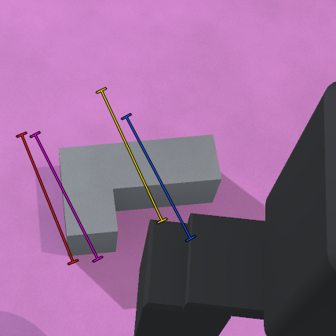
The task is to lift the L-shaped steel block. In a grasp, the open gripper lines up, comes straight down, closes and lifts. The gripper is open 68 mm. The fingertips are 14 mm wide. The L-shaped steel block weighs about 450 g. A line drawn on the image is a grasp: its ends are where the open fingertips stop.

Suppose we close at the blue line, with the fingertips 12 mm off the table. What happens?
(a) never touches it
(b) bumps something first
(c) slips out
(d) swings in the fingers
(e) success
e
